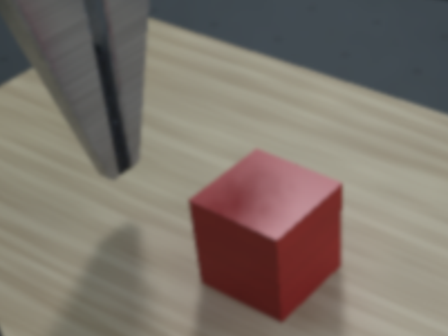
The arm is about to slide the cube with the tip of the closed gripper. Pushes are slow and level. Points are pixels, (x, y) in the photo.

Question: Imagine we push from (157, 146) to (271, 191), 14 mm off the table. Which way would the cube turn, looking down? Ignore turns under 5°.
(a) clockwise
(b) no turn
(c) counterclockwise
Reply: a
